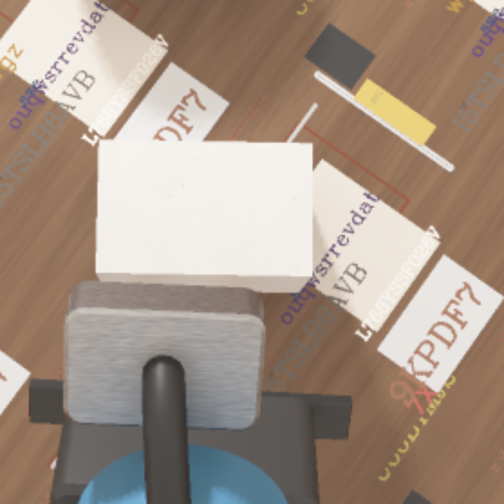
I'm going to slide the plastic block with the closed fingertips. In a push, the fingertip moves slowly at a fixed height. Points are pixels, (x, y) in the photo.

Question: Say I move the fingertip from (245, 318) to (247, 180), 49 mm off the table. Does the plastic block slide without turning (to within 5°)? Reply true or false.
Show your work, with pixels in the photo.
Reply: In the photo, it goes mostly up.
The center of mass is at (203, 220). Projected to the push's height, it's at (204, 216).
The push's line passes right of the center of mass.
Pushing up, right of the center of mass, turns it counterclockwise.
Answer: false
